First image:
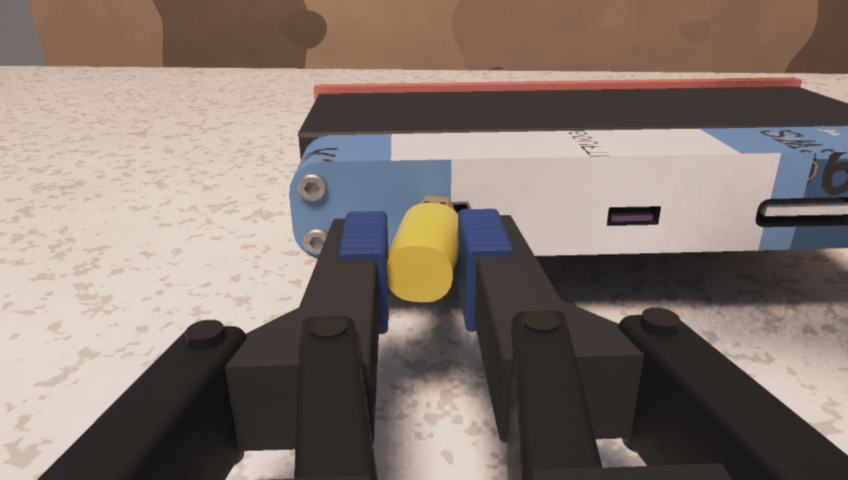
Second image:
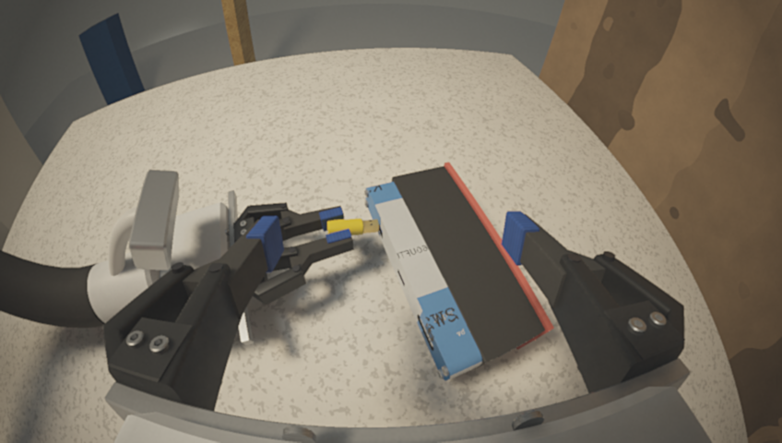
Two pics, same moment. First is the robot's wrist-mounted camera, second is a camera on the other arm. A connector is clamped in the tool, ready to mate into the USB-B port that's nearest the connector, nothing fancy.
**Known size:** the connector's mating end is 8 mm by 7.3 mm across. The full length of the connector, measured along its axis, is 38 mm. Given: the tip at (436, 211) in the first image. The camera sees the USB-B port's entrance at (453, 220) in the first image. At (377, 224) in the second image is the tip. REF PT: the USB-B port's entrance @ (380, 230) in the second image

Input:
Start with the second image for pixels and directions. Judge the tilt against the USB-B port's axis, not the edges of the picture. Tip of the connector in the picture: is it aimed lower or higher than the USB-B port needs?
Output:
lower

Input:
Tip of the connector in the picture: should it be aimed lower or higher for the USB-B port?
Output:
higher

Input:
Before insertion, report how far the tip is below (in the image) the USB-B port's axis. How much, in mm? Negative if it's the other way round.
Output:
-4.6

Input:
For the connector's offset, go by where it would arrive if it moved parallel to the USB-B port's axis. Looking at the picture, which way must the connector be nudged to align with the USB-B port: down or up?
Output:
Down

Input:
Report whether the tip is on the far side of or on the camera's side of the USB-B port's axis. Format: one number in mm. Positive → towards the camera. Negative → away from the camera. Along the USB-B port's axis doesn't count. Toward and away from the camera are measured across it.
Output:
-0.1
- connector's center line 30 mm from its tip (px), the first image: (423, 258)
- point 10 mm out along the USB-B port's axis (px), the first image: (457, 238)
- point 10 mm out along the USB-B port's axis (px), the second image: (367, 233)
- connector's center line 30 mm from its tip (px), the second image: (338, 228)
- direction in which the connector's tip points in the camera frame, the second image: [0.96, -0.08, 0.27]
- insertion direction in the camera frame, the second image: [0.93, -0.25, 0.27]
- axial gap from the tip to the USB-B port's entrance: 0.8 mm
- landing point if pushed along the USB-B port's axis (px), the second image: (378, 224)
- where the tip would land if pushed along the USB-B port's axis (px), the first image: (436, 210)
